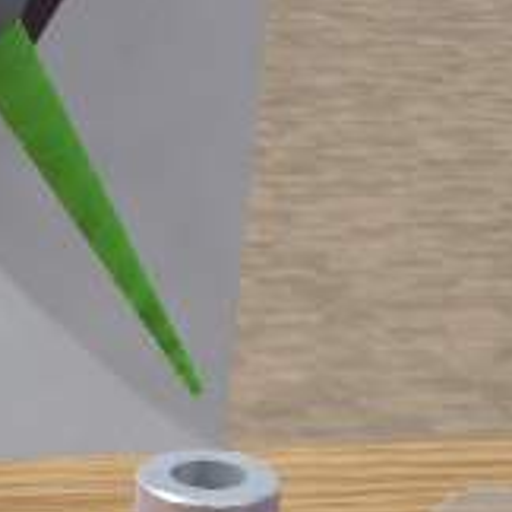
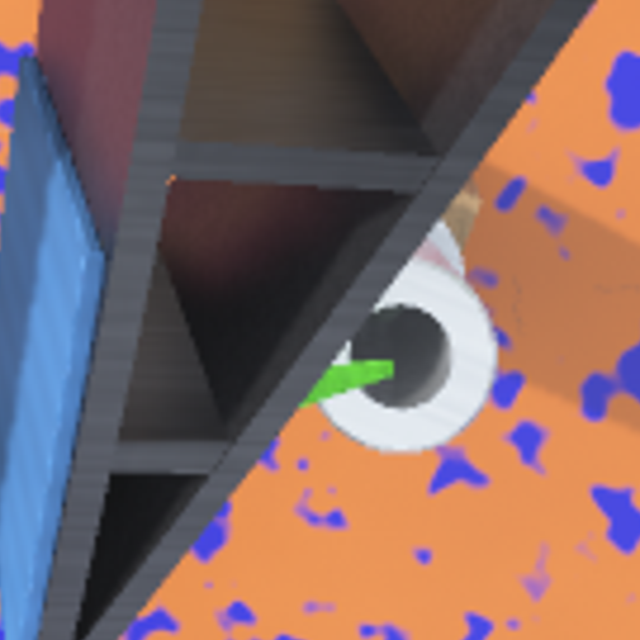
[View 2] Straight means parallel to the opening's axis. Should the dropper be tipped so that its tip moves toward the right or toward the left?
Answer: Its tip should move toward the left.
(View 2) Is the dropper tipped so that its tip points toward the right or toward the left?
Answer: Its tip points toward the right.
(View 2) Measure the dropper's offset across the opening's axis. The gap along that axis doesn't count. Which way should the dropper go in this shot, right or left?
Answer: It should go right.
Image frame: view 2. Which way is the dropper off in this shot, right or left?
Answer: It's off to the left.
